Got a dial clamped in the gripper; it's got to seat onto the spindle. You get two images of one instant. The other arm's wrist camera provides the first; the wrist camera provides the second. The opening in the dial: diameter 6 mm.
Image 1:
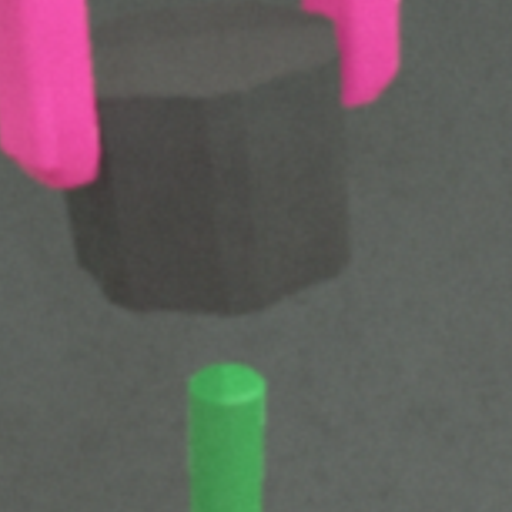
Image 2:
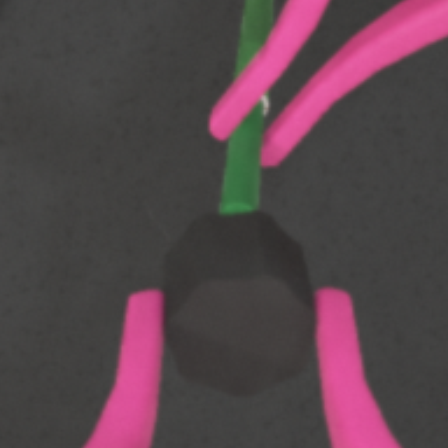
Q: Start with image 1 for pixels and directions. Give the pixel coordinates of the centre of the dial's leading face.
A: (216, 249)
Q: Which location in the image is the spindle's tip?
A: (226, 380)
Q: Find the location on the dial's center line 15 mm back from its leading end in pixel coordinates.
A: (194, 55)
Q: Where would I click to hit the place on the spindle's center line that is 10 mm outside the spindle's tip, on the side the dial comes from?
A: (227, 260)
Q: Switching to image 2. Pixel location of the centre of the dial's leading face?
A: (233, 267)
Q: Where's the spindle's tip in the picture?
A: (238, 220)
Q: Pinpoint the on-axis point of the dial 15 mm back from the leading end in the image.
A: (241, 334)
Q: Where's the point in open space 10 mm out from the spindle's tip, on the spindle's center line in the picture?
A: (234, 257)
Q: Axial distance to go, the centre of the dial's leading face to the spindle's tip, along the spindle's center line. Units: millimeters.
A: 10.3 mm
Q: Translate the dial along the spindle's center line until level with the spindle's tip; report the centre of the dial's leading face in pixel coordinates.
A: (237, 229)
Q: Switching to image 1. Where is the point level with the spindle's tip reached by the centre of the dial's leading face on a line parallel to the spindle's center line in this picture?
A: (216, 371)
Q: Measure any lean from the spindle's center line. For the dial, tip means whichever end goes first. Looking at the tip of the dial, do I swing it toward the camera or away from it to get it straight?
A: Toward
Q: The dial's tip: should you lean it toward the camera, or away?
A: toward
